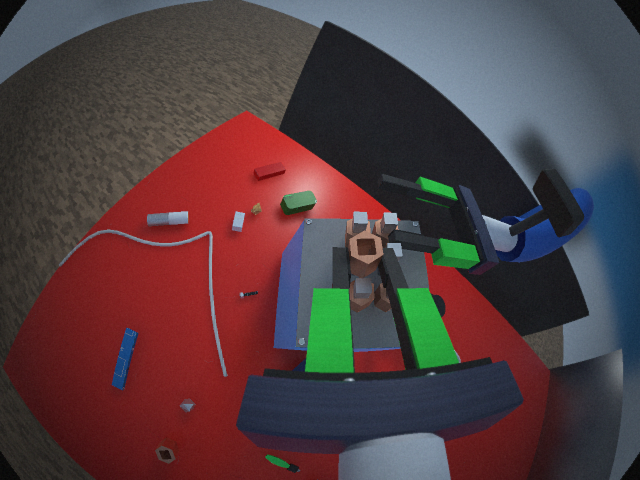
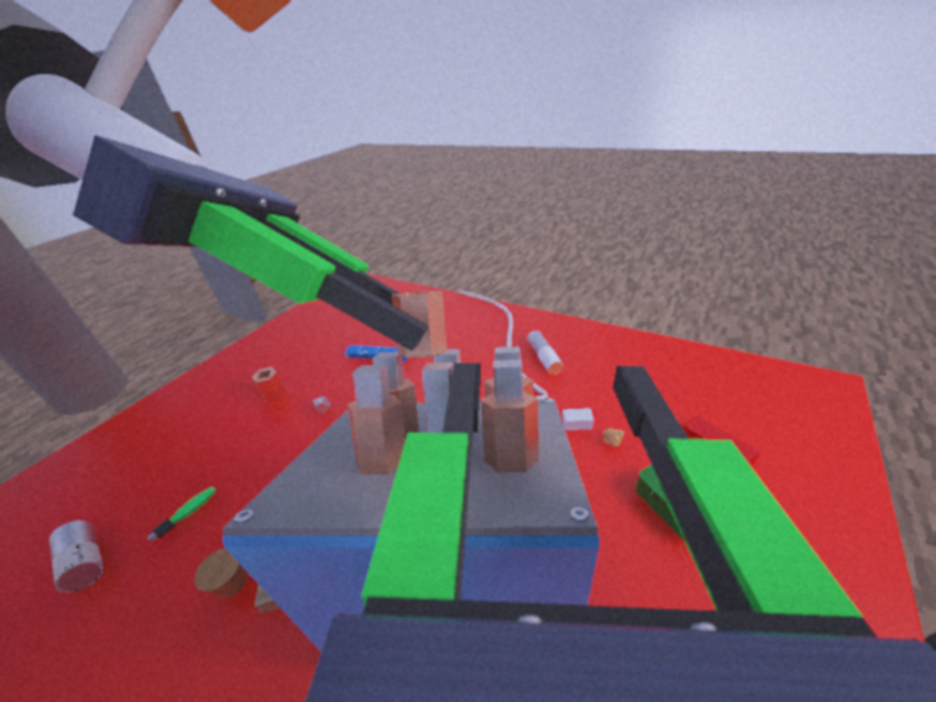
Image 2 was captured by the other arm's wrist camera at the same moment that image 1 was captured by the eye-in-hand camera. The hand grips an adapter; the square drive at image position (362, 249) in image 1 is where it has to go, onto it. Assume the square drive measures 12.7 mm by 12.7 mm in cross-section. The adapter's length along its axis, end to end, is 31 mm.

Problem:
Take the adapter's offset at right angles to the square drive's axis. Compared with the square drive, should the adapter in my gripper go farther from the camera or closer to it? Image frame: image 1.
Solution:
It should go farther from the camera.

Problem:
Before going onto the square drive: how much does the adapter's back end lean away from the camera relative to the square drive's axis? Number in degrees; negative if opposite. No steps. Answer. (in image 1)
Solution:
0

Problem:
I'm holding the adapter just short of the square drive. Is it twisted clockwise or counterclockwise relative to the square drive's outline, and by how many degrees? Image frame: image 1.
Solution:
Counterclockwise, 3 degrees.

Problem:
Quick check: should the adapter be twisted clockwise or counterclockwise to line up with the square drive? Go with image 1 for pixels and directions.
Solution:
clockwise

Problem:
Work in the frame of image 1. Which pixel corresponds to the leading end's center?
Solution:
(361, 263)

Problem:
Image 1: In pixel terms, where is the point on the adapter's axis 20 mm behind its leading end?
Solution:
(364, 253)

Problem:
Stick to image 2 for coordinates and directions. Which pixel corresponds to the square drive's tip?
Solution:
(446, 352)

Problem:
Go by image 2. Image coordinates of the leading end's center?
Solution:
(422, 352)

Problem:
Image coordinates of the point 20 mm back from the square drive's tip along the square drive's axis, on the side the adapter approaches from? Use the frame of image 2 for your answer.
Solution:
(443, 314)

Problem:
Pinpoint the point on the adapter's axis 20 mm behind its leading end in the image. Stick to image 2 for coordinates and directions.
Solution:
(419, 315)

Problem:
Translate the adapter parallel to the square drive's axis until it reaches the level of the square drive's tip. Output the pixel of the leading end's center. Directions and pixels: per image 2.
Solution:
(422, 352)

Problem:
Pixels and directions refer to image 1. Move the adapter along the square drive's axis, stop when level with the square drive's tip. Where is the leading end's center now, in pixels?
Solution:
(361, 263)
